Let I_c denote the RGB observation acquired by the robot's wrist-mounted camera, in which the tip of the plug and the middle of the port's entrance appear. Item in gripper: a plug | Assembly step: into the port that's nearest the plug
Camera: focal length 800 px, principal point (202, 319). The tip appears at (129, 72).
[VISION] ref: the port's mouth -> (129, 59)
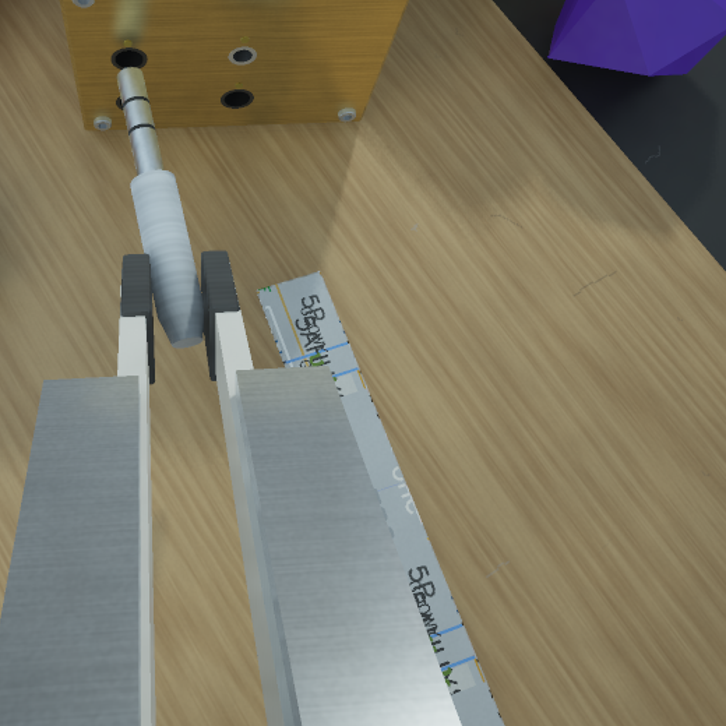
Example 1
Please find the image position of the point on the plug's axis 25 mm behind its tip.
(148, 162)
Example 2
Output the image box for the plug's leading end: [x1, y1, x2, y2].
[119, 66, 138, 78]
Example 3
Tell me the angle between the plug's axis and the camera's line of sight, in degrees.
54
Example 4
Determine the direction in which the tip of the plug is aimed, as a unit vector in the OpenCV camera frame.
[-0.21, -0.93, 0.31]
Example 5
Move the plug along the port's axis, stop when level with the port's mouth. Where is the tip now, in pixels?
(128, 56)
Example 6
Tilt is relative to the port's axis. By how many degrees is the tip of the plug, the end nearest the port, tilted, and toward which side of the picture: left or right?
9° to the left
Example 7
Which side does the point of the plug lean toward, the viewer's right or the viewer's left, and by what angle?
The viewer's left, 9°
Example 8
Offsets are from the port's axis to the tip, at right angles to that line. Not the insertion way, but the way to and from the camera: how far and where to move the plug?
1.1 mm farther from the camera
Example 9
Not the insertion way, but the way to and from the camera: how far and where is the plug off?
1.1 mm too close to the camera
